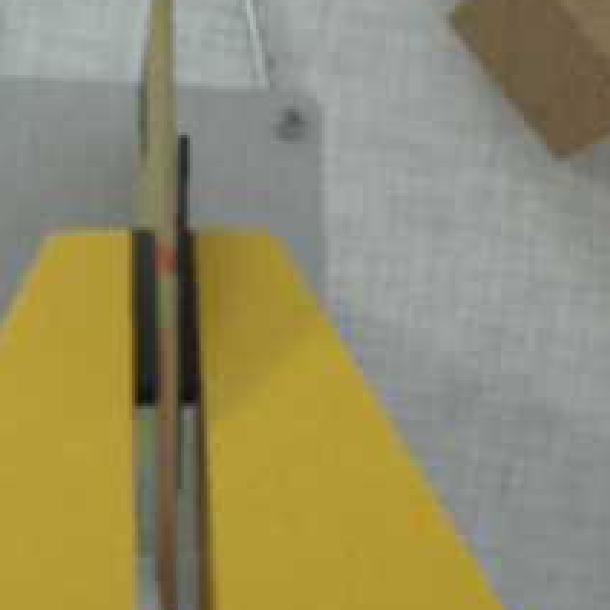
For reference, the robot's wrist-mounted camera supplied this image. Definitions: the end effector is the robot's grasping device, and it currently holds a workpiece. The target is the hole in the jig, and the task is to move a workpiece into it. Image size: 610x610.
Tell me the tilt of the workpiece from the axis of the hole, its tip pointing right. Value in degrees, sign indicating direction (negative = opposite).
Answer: 4
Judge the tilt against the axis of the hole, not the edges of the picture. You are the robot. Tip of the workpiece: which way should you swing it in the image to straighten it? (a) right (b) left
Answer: b
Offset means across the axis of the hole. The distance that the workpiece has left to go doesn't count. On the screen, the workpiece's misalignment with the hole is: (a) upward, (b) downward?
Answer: (a) upward
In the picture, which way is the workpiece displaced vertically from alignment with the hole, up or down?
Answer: Up
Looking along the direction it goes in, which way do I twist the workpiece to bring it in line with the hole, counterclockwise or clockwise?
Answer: Twist it 2° clockwise.
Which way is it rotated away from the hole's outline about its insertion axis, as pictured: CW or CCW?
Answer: CCW
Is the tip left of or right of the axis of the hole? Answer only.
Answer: Left
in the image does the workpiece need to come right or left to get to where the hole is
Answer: right
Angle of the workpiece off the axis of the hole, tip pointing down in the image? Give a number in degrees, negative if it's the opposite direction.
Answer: -5
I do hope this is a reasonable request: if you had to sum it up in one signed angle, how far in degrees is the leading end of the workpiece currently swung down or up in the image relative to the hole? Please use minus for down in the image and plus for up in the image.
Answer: +5°
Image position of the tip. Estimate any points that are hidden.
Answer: (139, 291)
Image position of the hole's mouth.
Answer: (179, 310)
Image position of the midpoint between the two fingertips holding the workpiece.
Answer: (160, 239)
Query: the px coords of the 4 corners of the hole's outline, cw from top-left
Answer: (178, 137), (190, 138), (180, 488), (167, 488)
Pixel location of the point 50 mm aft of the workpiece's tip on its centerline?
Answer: (152, 280)
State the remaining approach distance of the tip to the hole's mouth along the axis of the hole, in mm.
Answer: Hard to tell when looking along the axis: about 0 to 10 mm. A look from the side would help.
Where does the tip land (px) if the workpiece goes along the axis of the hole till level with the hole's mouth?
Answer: (138, 293)
